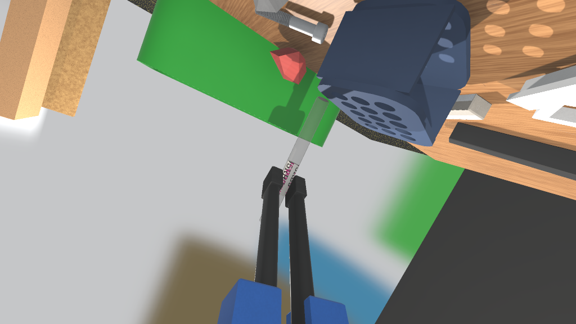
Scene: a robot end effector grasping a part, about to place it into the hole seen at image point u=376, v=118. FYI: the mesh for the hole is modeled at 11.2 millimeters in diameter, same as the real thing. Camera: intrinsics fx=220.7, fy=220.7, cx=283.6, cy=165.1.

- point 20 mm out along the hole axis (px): [362, 146]
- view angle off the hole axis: 78°
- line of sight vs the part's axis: 76°
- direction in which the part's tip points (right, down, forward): [0.42, -0.90, -0.10]
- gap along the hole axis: 2.0 mm
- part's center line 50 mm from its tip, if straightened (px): [292, 165]
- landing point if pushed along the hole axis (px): [324, 96]
